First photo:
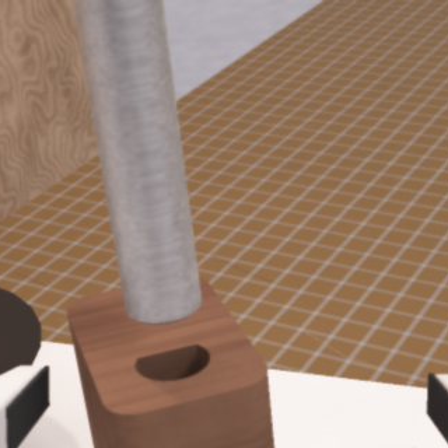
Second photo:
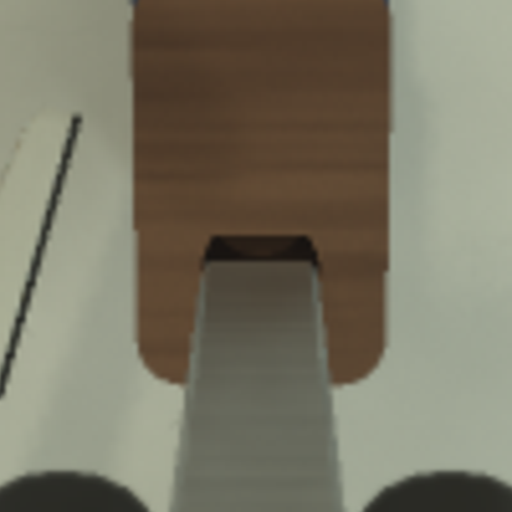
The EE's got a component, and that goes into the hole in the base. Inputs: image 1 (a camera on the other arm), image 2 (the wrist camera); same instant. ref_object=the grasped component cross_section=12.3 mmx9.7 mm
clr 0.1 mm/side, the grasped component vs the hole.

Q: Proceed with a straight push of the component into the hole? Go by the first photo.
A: Yes. It's lined up and straight, so slide it straight in.
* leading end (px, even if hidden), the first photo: (164,307)
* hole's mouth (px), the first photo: (172,361)
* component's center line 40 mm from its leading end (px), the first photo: (126,57)
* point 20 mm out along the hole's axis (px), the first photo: (156,251)
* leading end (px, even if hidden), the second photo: (259,292)
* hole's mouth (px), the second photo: (260,268)
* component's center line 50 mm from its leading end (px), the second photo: (257,455)
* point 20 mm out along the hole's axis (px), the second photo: (261,317)
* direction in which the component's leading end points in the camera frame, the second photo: [0.00, -0.26, 0.97]
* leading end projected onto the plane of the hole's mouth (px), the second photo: (259,268)
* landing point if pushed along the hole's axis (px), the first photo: (171,361)

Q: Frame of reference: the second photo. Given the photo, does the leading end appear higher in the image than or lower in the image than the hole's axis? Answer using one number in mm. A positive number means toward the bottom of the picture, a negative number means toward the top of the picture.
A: 0.0
